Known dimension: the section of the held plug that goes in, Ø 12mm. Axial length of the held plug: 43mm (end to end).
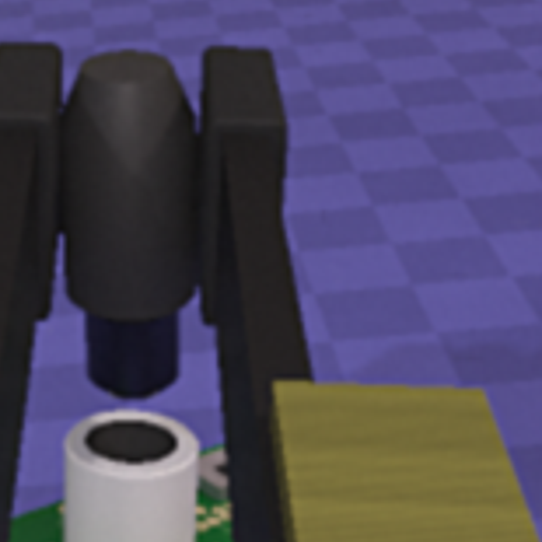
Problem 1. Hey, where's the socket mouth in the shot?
(131, 441)

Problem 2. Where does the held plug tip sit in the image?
(133, 382)

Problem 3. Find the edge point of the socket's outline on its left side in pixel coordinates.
(84, 439)

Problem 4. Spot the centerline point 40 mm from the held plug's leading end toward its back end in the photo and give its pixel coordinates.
(126, 91)

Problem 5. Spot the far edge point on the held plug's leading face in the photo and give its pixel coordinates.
(133, 364)

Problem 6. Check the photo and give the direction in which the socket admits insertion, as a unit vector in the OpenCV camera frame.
[0.00, 0.96, 0.26]

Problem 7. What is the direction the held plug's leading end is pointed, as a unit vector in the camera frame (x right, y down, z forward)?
[0.05, 0.93, 0.38]

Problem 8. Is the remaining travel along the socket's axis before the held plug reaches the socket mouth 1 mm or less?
no

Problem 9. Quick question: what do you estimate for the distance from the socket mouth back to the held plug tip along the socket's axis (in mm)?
8.8 mm

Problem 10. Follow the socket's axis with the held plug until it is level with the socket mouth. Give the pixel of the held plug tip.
(131, 444)

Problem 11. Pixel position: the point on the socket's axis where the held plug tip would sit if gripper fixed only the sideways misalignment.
(132, 379)

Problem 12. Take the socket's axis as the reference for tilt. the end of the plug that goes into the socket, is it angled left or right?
right

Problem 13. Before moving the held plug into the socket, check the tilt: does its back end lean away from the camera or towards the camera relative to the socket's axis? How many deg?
towards, 7°

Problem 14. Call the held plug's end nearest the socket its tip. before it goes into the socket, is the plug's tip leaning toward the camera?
no

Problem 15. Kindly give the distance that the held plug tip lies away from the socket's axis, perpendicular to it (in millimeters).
0.9 mm
